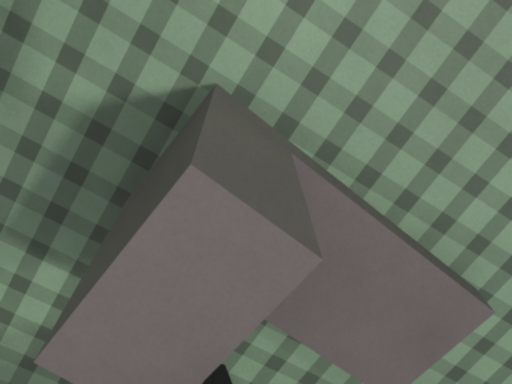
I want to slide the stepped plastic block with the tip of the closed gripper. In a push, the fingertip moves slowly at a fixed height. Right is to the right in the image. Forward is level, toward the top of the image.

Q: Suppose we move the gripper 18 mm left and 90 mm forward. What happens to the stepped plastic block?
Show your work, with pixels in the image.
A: The push goes from (214, 369) to (133, 103).
In the image, it goes mostly up.
The center of mass is at (262, 248). Projected to the push's height, it's at (260, 224).
The push's line passes left of the center of mass.
Pushing up, left of the center of mass, turns it clockwise.
Answer: It slides, and turns clockwise by about 55° (seen from above).
